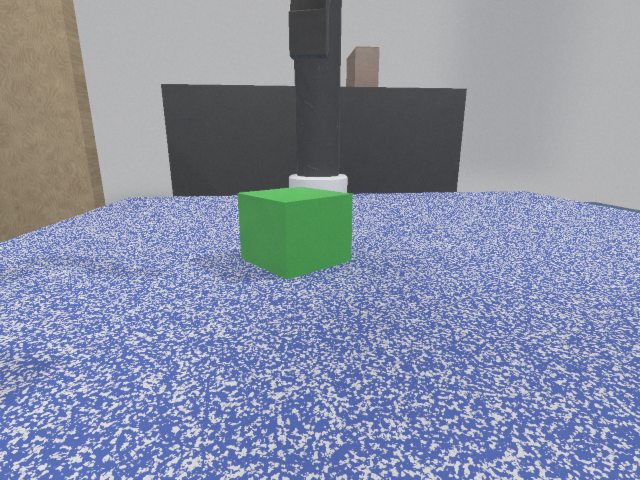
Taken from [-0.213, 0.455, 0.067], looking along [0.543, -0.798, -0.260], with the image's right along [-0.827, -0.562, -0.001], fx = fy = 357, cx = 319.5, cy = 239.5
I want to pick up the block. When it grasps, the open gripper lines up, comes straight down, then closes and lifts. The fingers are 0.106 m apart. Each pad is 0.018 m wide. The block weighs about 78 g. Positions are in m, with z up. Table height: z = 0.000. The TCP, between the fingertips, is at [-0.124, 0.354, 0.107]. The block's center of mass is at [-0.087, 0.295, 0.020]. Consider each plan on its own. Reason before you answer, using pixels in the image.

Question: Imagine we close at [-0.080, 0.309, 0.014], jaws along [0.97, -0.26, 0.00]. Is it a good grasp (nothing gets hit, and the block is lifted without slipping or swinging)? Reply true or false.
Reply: Open fingertips: [227, 225] and [335, 263]
Their height above the table: 0.014 m
Way in: clear.
The fingers overlap it by 0.026 m from their tips.
Width at the pads: 0.046 m
Once gripped, the pads press on it head-on.
Weight: about 78 g
Center of mass: [295, 227], 0.019 m horizontally from the middle of where it's gripped
The pads can hold that.
Answer: true

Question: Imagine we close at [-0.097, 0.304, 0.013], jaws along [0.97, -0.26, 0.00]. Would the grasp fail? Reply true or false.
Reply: Open fingertips: [250, 228] and [373, 269]
Their height above the table: 0.013 m
Way in: clear.
The fingers overlap it by 0.027 m from their tips.
Width at the pads: 0.045 m
Once gripped, the pads press on it head-on.
Weight: about 78 g
Center of mass: [295, 227], 0.005 m horizontally from the middle of where it's gripped
The pads can hold that.
Answer: false

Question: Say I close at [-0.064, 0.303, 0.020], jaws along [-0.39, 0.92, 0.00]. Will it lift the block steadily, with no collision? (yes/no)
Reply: Open fingertips: [217, 250] and [283, 209]
Their height above the table: 0.020 m
Way in: clear.
The fingers overlap it by 0.020 m from their tips.
They meet a corner or a slope.
That's too steep for friction to hold.
Answer: no

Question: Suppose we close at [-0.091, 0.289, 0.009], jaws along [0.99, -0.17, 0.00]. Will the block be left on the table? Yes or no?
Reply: Open fingertips: [255, 229] and [382, 263]
Their height above the table: 0.009 m
Way in: clear.
The fingers overlap it by 0.030 m from their tips.
Width at the pads: 0.047 m
Once gripped, the pads press on it about 5° from head-on.
Weight: about 78 g
Center of mass: [295, 227], 0.008 m horizontally from the middle of where it's gripped
The pads can hold that.
Answer: No

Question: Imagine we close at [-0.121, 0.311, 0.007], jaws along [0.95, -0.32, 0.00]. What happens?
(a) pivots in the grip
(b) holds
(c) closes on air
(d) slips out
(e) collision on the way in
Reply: Open fingertips: [277, 243] and [416, 301]
Their height above the table: 0.007 m
Way in: a finger hits the block at [262, 192].
Answer: e

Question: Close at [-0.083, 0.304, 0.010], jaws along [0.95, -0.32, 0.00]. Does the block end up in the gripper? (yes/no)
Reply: Open fingertips: [240, 229] and [340, 272]
Their height above the table: 0.010 m
Way in: clear.
The fingers overlap it by 0.030 m from their tips.
Width at the pads: 0.046 m
Once gripped, the pads press on it head-on.
Weight: about 78 g
Center of mass: [295, 227], 0.010 m horizontally from the middle of where it's gripped
The pads can hold that.
Answer: yes

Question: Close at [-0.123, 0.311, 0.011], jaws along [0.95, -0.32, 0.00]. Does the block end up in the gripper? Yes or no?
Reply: Open fingertips: [278, 238] and [420, 293]
Their height above the table: 0.011 m
Way in: a finger hits the block at [264, 192].
Answer: No

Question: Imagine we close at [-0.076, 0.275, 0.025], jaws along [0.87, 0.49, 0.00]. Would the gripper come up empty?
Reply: Open fingertips: [221, 209] and [385, 211]
Their height above the table: 0.025 m
Way in: clear.
The fingers overlap it by 0.014 m from their tips.
They meet a corner or a slope.
That's too steep for friction to hold.
Answer: Yes.
